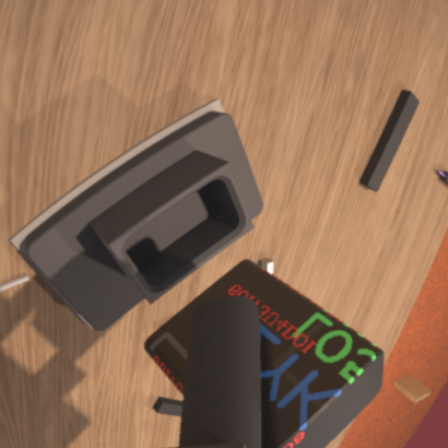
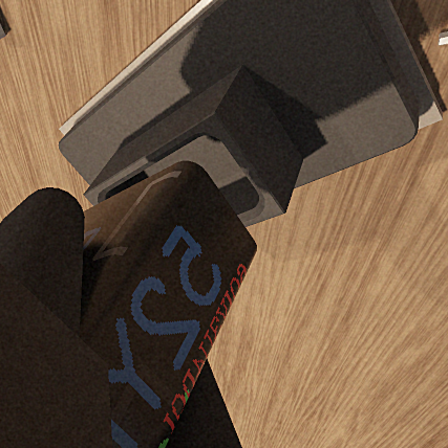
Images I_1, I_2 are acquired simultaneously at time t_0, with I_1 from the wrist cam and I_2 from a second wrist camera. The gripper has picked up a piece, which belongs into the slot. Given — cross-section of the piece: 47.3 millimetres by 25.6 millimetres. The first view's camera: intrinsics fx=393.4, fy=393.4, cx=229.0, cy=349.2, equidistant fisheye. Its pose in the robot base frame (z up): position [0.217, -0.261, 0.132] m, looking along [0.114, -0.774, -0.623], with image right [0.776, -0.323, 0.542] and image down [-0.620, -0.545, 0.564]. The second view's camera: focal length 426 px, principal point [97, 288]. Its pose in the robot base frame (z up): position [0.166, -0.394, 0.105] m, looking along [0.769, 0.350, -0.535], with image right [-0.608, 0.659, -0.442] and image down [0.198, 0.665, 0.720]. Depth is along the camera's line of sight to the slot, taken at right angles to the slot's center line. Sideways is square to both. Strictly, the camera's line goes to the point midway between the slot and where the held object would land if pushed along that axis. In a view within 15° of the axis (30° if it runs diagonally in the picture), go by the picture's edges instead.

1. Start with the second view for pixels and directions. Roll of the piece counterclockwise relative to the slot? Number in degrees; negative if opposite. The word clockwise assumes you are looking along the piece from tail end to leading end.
-1
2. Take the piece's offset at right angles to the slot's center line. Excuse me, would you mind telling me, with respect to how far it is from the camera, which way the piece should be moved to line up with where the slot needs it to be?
Farther from the camera
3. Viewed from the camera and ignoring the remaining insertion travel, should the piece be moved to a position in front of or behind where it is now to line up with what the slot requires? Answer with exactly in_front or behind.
behind
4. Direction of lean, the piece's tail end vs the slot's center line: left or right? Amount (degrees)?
left, 3°
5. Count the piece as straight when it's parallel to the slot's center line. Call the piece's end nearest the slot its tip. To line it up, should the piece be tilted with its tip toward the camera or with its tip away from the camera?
Tilt it 2° with its tip away from the camera.
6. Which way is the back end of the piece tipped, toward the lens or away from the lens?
Away from the lens
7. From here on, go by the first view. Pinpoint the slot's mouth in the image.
[188, 234]
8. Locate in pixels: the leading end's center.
[207, 319]
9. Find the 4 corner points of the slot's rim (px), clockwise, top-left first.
[122, 246], [224, 175], [244, 226], [154, 292]
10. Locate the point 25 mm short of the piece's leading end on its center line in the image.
[253, 359]
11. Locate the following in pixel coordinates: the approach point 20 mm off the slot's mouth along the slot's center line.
[213, 253]
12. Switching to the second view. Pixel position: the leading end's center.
[148, 235]
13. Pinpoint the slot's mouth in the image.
[172, 203]
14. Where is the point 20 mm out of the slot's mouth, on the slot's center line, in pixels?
[148, 245]
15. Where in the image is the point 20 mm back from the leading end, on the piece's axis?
[106, 296]
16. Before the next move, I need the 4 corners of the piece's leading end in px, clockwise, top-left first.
[62, 224], [194, 156], [261, 251], [118, 286]
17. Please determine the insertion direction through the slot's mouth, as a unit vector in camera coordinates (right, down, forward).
[0.44, -0.72, 0.54]
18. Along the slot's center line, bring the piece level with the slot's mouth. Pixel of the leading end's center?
[194, 155]
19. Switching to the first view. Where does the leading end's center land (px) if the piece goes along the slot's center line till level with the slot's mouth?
[165, 276]
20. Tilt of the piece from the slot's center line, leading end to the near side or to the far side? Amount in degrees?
near side, 3°
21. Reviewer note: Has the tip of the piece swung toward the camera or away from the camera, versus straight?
The tip has swung 3° toward the camera.
